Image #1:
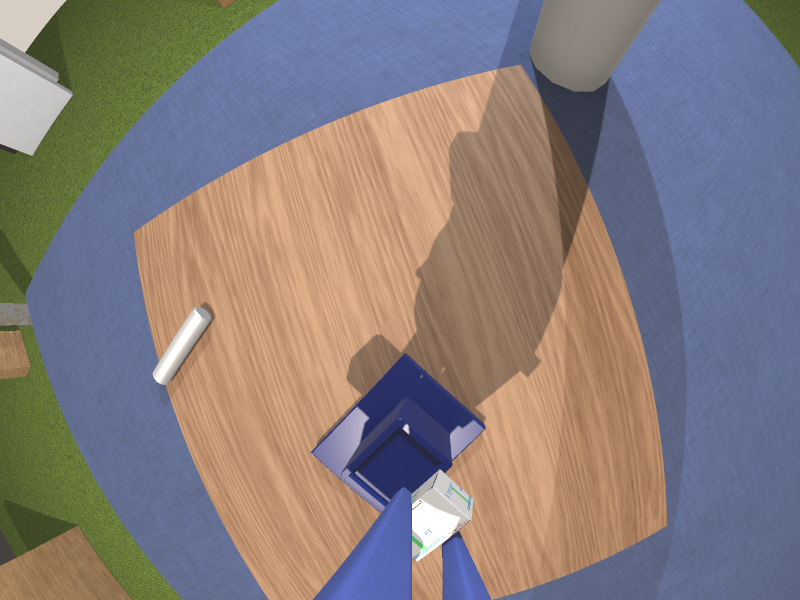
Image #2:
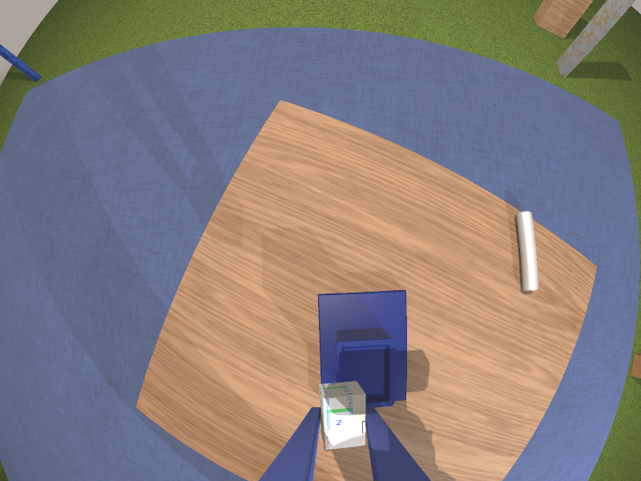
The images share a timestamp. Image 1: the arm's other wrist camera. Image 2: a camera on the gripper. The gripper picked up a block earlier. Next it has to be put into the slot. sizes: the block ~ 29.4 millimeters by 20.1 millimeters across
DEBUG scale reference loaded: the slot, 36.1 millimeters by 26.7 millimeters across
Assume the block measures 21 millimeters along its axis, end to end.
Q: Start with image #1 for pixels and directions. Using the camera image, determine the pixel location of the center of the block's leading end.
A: (432,505)
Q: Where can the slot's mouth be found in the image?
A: (395,471)
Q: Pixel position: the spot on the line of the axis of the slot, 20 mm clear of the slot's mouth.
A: (389,489)
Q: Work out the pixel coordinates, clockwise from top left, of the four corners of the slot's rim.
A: (352,475), (399,430), (440,465), (391,508)
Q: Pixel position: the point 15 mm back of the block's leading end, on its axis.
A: (427,520)
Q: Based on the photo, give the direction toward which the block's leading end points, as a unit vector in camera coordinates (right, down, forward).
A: [0.23, 0.12, 0.97]
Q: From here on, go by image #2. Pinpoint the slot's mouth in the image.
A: (366,375)
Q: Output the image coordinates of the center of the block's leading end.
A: (338,406)
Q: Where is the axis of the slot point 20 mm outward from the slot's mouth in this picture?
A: (369,386)
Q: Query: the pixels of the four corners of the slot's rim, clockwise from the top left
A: (343,349), (387,346), (387,399), (344,402)
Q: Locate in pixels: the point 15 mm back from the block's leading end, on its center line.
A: (343,418)
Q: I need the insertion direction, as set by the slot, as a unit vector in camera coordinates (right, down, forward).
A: [0.07, 0.14, 0.99]
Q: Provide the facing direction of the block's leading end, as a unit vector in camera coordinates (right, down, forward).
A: [-0.09, 0.15, 0.98]
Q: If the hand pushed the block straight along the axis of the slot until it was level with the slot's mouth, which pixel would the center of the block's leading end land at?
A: (338,390)
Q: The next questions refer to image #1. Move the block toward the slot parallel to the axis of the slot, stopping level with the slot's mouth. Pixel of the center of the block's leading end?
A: (433,480)
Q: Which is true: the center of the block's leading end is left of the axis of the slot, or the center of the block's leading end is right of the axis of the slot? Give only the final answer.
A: right
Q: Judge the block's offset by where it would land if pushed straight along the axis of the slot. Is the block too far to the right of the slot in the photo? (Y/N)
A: Y
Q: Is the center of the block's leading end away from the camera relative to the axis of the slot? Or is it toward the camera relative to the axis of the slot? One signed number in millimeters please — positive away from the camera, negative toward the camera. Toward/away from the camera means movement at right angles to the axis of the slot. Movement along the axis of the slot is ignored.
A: 2
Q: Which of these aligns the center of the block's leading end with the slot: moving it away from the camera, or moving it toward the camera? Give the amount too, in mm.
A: 2 mm toward
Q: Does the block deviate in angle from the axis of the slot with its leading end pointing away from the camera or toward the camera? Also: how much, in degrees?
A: 5 degrees away
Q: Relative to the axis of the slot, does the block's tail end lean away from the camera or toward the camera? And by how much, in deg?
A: 5 degrees toward
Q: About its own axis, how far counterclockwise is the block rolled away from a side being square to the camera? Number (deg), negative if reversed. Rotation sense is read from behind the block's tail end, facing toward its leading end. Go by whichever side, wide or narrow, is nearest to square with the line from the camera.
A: -28
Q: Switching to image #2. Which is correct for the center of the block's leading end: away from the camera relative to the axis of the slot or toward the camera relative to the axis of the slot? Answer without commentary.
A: away
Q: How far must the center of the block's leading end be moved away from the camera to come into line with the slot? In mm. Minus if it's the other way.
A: -8
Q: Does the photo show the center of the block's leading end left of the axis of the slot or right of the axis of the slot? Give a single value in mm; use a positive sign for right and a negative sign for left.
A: -18
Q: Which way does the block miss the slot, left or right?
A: left
